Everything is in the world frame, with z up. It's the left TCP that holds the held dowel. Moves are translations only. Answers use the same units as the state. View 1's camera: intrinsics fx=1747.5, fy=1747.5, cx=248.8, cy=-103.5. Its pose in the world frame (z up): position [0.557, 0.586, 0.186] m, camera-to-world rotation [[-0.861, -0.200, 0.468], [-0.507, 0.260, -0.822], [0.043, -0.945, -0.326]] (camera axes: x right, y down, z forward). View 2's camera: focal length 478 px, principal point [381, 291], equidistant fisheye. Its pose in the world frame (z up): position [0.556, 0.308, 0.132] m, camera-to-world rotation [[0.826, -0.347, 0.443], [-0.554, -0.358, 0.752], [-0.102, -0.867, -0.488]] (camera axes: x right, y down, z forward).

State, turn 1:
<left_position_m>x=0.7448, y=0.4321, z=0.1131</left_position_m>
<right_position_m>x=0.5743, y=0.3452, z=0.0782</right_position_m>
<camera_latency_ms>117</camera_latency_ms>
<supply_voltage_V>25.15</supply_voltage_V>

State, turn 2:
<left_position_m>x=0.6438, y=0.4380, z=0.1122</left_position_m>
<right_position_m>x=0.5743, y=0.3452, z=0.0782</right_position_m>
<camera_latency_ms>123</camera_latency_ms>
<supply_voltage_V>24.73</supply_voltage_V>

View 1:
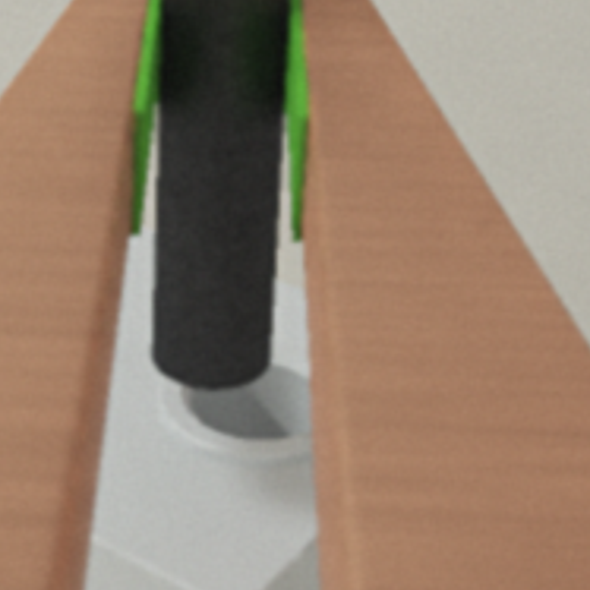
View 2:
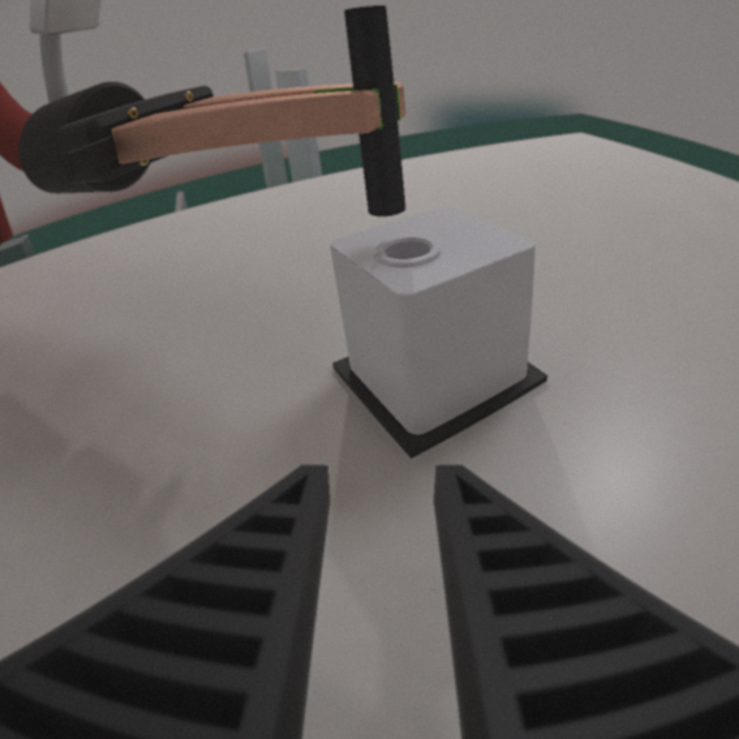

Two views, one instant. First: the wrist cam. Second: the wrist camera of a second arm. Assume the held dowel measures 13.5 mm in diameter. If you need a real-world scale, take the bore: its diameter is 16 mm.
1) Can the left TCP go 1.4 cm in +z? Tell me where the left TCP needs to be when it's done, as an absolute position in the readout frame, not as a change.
x=0.6438, y=0.4380, z=0.1262
